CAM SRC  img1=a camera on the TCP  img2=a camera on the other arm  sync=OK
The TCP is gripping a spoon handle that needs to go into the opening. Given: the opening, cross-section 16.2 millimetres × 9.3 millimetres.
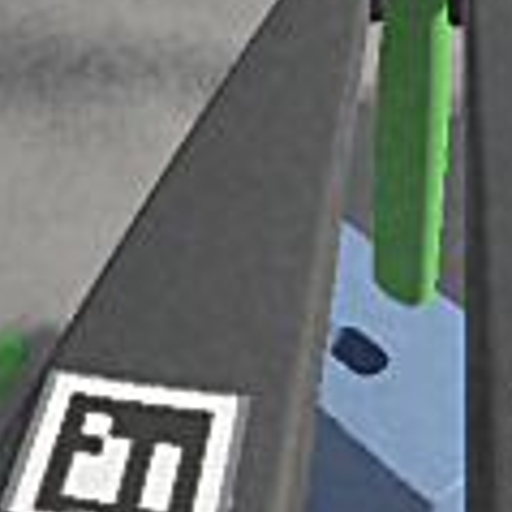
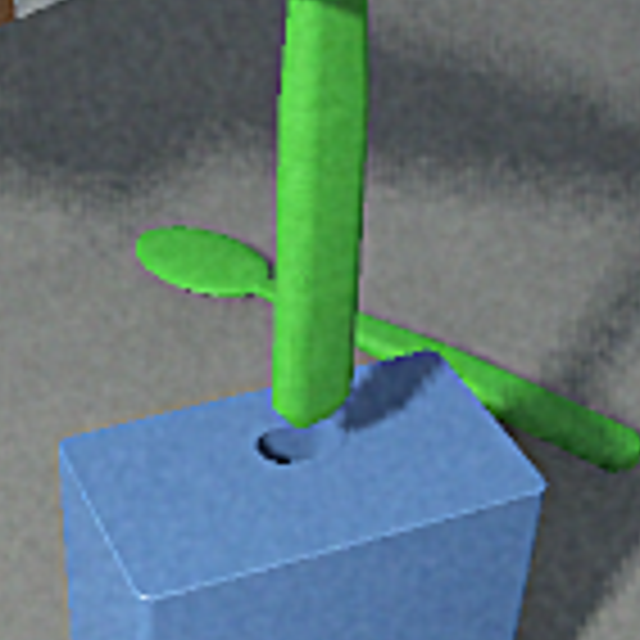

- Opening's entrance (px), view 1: (356, 350)
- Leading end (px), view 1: (402, 295)
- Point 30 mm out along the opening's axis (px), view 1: (358, 256)
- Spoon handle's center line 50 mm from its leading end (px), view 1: (411, 110)
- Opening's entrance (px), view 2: (302, 441)
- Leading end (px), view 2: (311, 415)
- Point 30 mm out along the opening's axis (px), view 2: (309, 297)
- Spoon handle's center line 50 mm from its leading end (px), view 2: (323, 142)
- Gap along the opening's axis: 14.1 mm
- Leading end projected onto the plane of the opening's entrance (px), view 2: (307, 481)
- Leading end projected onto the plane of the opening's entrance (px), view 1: (399, 337)
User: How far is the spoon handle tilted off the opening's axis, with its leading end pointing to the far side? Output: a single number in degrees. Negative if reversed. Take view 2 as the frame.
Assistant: -1
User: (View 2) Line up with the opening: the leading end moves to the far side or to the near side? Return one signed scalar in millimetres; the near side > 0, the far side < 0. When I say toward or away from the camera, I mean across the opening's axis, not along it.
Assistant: -10.3
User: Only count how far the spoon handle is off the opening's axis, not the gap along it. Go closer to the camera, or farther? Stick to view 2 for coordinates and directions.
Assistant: Farther.
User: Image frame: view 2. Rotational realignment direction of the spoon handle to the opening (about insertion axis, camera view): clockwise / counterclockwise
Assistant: clockwise
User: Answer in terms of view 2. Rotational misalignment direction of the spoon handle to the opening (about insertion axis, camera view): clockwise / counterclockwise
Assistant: counterclockwise
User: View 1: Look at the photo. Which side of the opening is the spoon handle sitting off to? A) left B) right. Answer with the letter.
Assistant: B
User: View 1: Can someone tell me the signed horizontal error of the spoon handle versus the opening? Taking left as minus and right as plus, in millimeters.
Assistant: +9.4 mm
